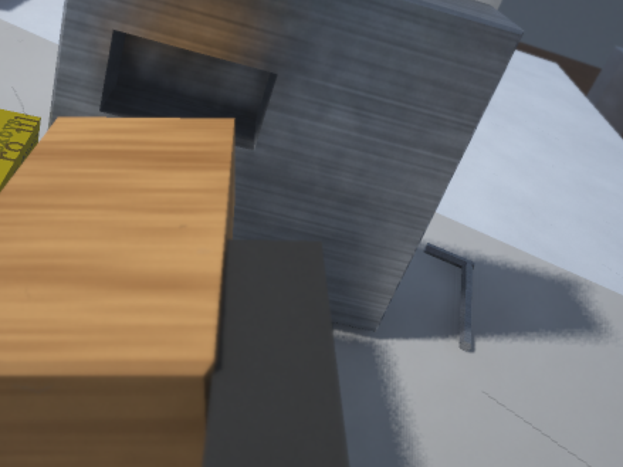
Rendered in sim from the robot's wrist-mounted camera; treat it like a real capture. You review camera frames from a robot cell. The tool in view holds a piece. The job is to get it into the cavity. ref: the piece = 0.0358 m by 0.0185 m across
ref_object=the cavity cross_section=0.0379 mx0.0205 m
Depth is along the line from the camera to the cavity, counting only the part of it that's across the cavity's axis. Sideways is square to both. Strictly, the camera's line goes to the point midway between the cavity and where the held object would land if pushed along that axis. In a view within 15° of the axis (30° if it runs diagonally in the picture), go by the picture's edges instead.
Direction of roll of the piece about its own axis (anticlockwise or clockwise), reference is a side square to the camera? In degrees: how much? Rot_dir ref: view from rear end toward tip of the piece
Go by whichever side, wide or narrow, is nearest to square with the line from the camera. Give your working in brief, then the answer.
Across its tip, its midline runs from (70, 155) to (230, 156)
Square to the camera, that would run from (71, 129) to (225, 181)
So it's rolled about 21° anticlockwise
=> anticlockwise, 21°

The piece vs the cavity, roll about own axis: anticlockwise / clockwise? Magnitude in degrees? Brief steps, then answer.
Across its tip, its midline runs from (70, 155) to (230, 156)
Matched to the cavity, that would run from (70, 136) to (227, 174)
So it's rolled about 15° anticlockwise
=> anticlockwise, 15°

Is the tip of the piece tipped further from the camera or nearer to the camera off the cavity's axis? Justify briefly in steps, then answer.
If it were straight, the piece would be seen about 30° from end-on
It's seen about 28° from end-on
Its rear end leans 30 - 28 = 2° nearer to the camera, so its tip points further from the camera
=> further

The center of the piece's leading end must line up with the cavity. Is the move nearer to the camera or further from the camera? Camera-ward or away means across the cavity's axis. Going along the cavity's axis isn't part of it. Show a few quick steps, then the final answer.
Tip at (150, 156), cavity at (187, 93)
Gap along the axis ≈ 17.4 mm
Pushed straight in, it lands at (163, 121)
Its miss has a component of 34.8 px further from the camera
Scale that way ≈ 3.85 px/mm
Offset = 34.8 / 3.85 = 9.0 mm
=> nearer
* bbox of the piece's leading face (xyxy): [65, 119, 230, 190]
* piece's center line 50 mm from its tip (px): (91, 320)
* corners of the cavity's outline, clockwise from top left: (113, 29), (277, 74), (254, 150), (99, 111)
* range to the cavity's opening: 14.1 cm
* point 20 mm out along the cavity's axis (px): (174, 130)
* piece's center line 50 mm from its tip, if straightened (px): (84, 327)
